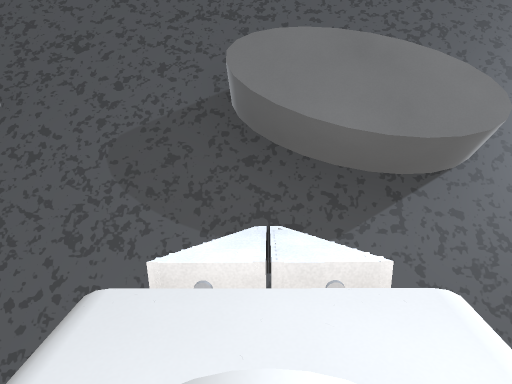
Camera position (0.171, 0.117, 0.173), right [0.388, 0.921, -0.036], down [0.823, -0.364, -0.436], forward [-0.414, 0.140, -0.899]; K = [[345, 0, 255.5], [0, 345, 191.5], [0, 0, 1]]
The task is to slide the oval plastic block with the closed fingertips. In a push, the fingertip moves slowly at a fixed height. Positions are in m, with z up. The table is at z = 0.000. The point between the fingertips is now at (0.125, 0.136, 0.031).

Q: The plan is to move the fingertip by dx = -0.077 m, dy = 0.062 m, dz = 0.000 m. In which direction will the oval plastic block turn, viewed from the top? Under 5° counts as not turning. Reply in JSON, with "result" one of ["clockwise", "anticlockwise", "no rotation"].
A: {"result": "clockwise"}
